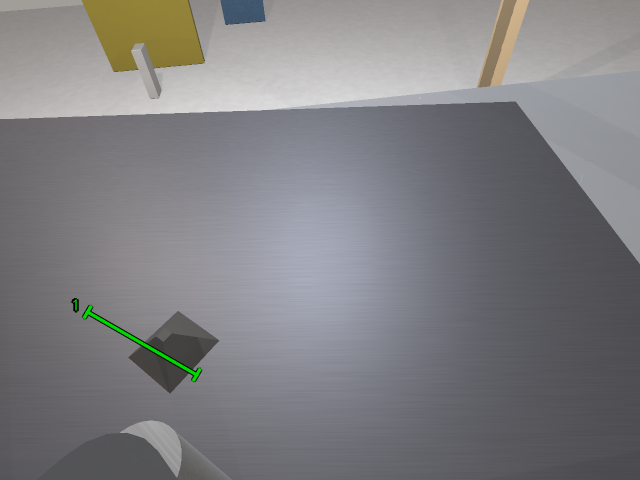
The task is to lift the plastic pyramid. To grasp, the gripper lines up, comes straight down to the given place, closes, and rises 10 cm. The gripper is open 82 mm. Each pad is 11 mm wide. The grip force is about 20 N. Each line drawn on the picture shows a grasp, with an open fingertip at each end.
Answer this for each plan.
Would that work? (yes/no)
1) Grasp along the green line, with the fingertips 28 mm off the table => no
